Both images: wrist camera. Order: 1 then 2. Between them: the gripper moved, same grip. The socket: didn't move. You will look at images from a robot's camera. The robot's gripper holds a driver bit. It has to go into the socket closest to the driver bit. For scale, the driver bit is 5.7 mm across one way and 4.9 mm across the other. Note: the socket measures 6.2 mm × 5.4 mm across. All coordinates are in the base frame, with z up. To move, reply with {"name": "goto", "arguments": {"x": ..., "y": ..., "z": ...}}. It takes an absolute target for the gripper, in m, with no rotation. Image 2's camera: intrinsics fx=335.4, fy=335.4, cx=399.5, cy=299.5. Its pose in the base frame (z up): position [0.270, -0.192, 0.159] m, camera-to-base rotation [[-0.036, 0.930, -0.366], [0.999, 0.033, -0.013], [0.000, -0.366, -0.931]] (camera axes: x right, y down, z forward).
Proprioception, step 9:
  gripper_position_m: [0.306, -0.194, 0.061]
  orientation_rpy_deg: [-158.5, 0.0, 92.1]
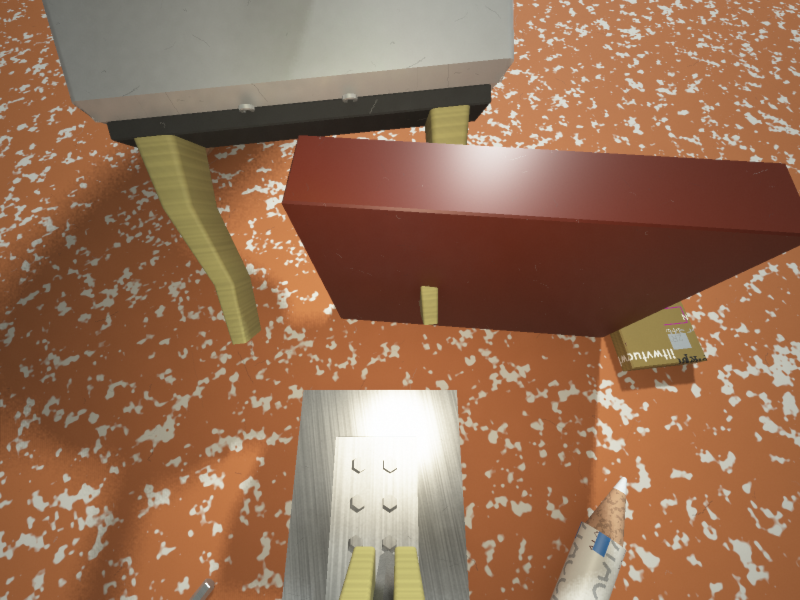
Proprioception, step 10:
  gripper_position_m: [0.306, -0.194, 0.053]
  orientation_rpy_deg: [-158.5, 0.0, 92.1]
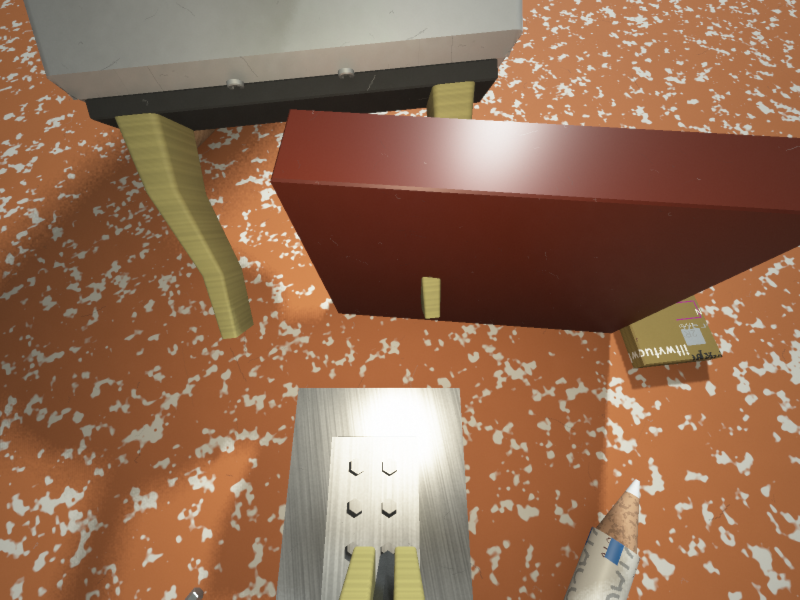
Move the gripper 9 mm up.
{"name": "goto", "arguments": {"x": 0.306, "y": -0.194, "z": 0.062}}
